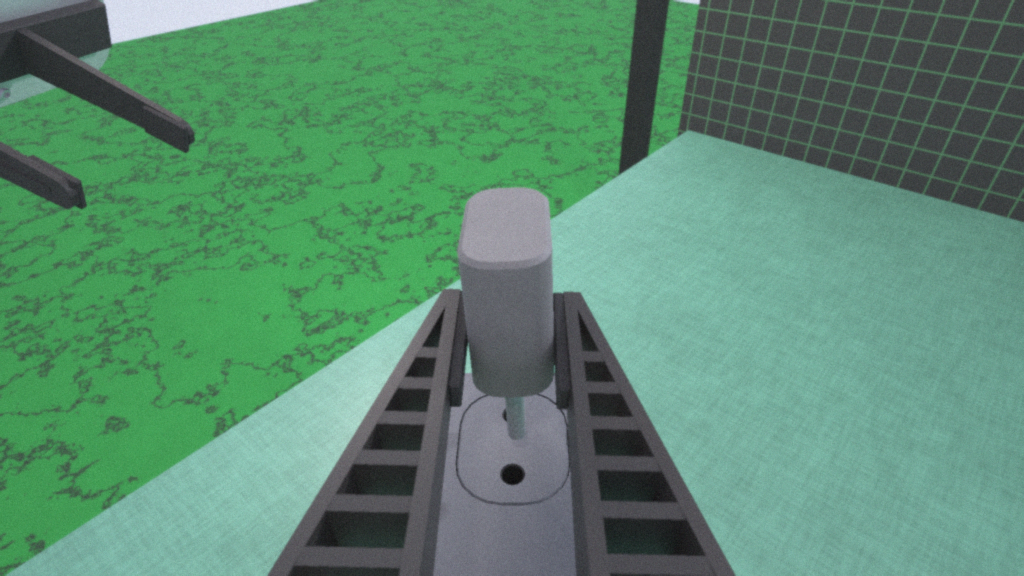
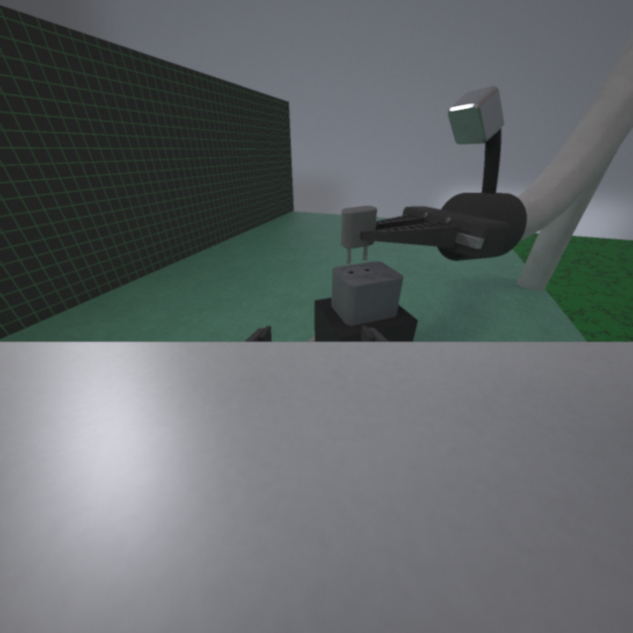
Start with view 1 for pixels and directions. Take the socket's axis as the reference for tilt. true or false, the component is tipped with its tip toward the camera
true
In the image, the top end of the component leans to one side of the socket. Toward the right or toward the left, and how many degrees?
Toward the left, 2°
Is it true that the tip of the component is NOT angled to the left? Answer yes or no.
yes
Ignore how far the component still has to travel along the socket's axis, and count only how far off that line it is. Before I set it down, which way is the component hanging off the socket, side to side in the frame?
Right
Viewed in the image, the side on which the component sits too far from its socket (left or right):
Right
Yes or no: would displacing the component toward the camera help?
Yes
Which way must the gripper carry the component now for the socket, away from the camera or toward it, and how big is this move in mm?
Toward the camera, 3 mm.
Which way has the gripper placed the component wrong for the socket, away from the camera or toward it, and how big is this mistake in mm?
Away from the camera, 3 mm.
